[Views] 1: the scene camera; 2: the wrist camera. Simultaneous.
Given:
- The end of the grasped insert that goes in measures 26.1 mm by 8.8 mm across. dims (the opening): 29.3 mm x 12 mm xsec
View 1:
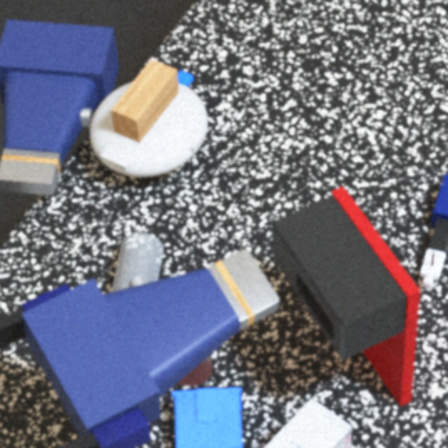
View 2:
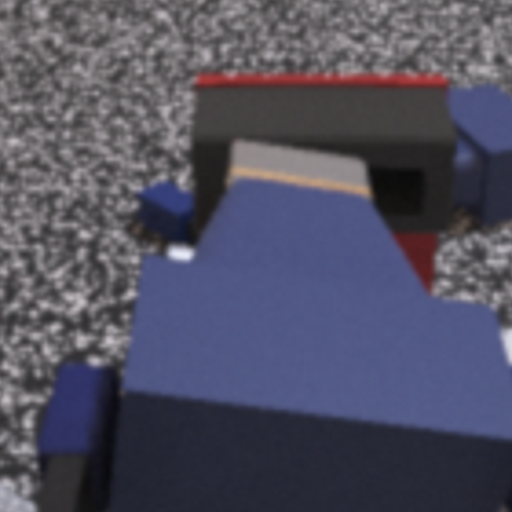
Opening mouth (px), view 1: (315, 306)
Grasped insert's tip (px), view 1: (263, 278)
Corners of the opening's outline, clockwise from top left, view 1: (296, 270), (333, 324), (333, 341), (296, 288)
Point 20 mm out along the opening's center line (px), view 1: (270, 327)
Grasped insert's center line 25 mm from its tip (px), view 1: (206, 307)
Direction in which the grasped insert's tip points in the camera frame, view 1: [0.86, -0.43, 0.27]
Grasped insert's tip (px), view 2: (295, 168)
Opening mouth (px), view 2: (357, 191)
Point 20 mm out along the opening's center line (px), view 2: (361, 238)
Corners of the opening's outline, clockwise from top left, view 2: (289, 166), (427, 167), (423, 216), (290, 215)
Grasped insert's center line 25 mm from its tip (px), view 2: (298, 234)
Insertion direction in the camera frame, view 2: [0.00, -0.63, 0.78]
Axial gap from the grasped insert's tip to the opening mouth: 15.6 mm
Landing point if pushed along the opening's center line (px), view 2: (296, 135)
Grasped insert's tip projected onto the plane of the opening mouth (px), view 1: (298, 262)

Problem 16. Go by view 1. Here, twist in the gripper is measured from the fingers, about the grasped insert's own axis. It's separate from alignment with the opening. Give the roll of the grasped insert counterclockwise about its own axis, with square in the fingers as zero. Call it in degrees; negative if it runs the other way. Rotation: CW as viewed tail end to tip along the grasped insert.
-11

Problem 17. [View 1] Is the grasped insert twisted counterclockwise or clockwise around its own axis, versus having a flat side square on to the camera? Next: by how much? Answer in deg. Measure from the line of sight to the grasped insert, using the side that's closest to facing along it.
21 degrees counterclockwise

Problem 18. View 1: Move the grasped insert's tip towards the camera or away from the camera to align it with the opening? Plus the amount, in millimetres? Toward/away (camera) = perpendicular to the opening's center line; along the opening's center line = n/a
4.4 mm away

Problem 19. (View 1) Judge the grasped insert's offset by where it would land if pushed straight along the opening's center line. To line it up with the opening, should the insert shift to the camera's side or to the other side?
the other side

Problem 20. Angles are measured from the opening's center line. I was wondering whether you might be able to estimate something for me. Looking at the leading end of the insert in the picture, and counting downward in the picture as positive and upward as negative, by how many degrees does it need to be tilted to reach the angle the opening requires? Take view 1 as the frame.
+2°

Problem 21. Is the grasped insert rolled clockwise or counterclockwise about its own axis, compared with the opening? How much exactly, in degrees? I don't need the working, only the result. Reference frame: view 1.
11 degrees clockwise

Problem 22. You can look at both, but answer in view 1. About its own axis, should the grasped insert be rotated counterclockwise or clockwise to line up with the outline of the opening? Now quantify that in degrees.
11 degrees counterclockwise

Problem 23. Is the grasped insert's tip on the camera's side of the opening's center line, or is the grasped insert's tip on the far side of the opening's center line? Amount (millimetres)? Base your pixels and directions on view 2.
13.9 mm to the camera's side

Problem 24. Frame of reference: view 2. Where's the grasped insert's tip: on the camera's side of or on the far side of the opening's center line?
Camera's side

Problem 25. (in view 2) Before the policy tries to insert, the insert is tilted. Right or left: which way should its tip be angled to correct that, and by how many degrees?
Right, 2 degrees

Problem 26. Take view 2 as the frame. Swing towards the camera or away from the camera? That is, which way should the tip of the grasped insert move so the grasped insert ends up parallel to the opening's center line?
Away

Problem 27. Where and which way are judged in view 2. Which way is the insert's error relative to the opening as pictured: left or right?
Left

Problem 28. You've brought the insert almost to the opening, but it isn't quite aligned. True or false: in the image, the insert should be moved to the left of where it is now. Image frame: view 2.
False
